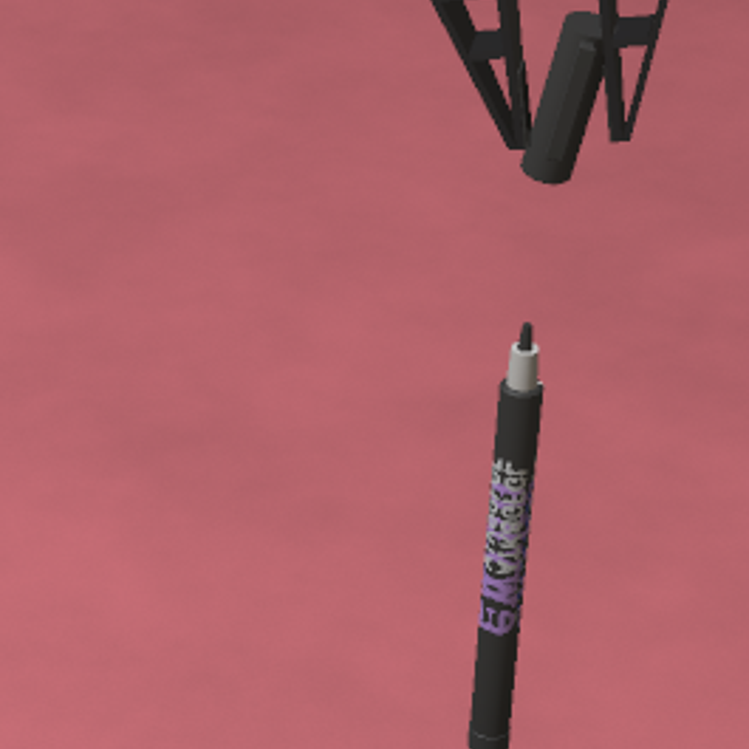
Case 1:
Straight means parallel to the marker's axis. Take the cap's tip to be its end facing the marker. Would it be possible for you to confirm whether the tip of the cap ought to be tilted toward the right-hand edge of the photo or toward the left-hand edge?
It ought to be tilted toward the right-hand edge.
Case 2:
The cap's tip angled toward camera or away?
away
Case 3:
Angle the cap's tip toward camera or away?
toward
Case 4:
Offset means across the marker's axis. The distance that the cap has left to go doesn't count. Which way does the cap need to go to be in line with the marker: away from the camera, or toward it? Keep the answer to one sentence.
It needs to go toward the camera.
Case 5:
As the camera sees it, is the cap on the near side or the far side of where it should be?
the far side
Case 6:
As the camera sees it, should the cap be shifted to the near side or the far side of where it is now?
the near side
